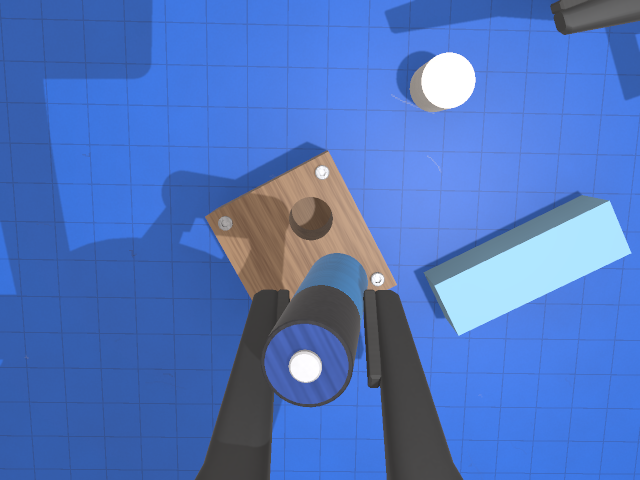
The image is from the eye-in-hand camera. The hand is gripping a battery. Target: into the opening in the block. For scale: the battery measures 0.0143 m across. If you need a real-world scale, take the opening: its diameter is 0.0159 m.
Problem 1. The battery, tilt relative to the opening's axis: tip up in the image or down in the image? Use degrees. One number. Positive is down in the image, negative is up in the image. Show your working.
Tip at (337, 282)
50 mm back along its center line: (306, 364)
If it were straight, that would be at (350, 362)
The difference has a component of 3.0 px down in the image
At about 6.27 px/mm, that's 3.0 / 6.27 = 0.5 mm
Its tail end leans asin(0.5 / 50) = 1° that way, so its tip points up in the image
=> -1

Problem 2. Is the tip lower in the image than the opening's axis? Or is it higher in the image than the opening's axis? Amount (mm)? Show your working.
Tip at (337, 282), opening at (310, 218)
Gap along the axis ≈ 73.7 mm
Pushed straight in, it lands at (330, 233)
Its miss has a component of 14.5 px down in the image
Scale that way ≈ 2.73 px/mm
Offset = 14.5 / 2.73 = 5.3 mm
=> lower, 5.3 mm

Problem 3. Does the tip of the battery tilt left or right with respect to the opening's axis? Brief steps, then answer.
Tip at (337, 282)
50 mm back along its center line: (306, 364)
If it were straight, that would be at (350, 362)
The difference has a component of 44.1 px left
At about 6.62 px/mm, that's 44.1 / 6.62 = 6.7 mm
Its tail end leans asin(6.7 / 50) = 8° that way, so its tip points right
=> right
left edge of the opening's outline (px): (289, 218)
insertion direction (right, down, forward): [-0.02, -0.17, 0.98]
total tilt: 8°
